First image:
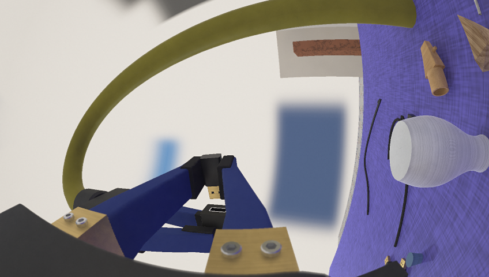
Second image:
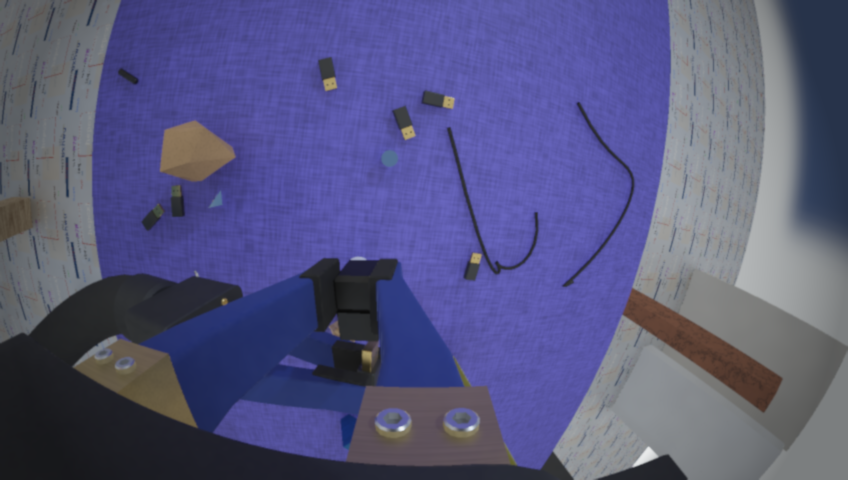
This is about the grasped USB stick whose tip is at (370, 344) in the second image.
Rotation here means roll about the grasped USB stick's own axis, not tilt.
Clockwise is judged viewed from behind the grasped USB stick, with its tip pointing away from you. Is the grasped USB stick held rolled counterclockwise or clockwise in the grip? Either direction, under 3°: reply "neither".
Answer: neither
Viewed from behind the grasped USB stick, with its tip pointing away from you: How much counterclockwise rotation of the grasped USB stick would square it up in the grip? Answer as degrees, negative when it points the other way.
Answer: 0
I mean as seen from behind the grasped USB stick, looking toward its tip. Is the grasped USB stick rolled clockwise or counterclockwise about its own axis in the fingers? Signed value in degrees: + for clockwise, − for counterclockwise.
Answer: 0
